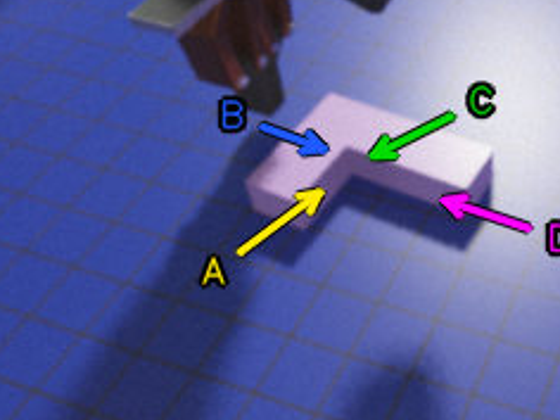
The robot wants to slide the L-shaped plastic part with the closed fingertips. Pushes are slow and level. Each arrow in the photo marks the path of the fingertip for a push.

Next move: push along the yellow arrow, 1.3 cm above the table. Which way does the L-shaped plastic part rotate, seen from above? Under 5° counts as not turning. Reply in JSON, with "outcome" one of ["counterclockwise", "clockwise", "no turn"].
{"outcome": "no turn"}
